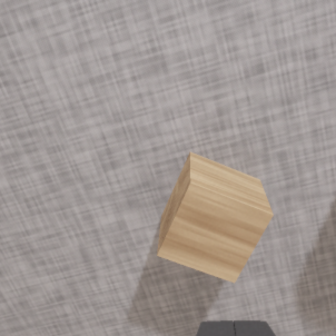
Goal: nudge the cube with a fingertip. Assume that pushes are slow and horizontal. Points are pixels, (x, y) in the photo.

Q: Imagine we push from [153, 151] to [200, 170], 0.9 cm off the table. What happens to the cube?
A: It slides, and turns clockwise by about 30° (seen from above).

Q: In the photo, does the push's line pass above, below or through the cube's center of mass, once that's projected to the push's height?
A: Above it

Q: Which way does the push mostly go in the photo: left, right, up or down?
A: right
